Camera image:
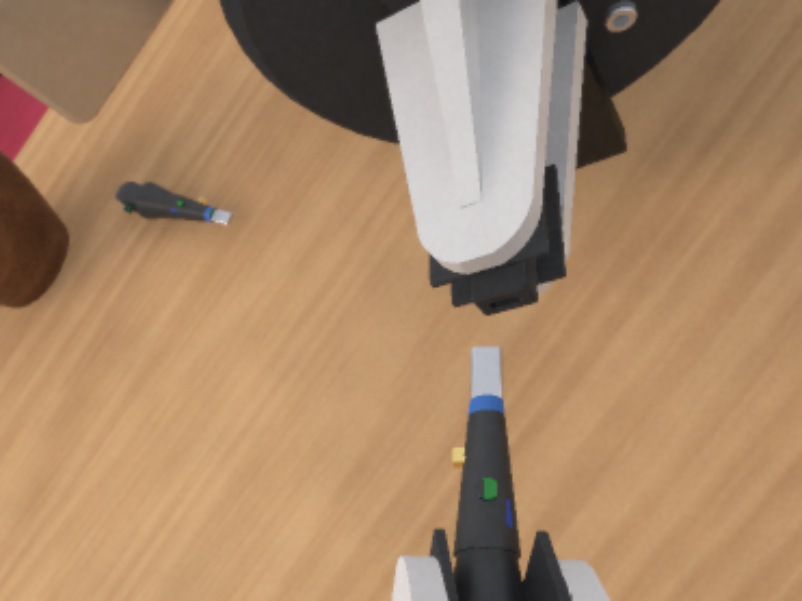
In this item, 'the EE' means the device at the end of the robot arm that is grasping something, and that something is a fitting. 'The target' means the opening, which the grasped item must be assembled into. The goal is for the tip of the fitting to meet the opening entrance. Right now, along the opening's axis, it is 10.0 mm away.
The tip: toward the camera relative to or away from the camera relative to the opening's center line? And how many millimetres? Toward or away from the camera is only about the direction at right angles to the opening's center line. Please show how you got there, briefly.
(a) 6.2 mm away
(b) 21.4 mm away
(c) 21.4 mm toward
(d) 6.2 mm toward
Tip at [486, 348], opening at [504, 303]
Gap along the axis ≈ 10.0 mm
Pushed straight in, it lands at [484, 280]
Its miss has a component of 24.1 px toward the camera
Scale that way ≈ 3.87 px/mm
Offset = 24.1 / 3.87 = 6.2 mm
So: d

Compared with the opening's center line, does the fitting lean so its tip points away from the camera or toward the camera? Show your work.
Tip at [486, 348]
30 mm back along its center line: [486, 578]
If it were straight, that would be at [493, 581]
The difference has a component of 2.1 px toward the camera
At about 1.64 px/mm, that's 2.1 / 1.64 = 1.3 mm
Its rear end leans asin(1.3 / 30) = 2° that way, so its tip points away from the camera
So: Away

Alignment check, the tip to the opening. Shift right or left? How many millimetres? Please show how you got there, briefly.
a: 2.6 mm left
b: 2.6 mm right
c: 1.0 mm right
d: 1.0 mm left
Tip at [486, 348], opening at [504, 303]
Gap along the axis ≈ 10.0 mm
Pushed straight in, it lands at [484, 280]
Its miss has a component of 19.8 px left
Scale that way ≈ 7.62 px/mm
Offset = 19.8 / 7.62 = 2.6 mm
So: b

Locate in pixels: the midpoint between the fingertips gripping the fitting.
[478, 582]

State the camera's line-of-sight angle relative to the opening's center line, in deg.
60°
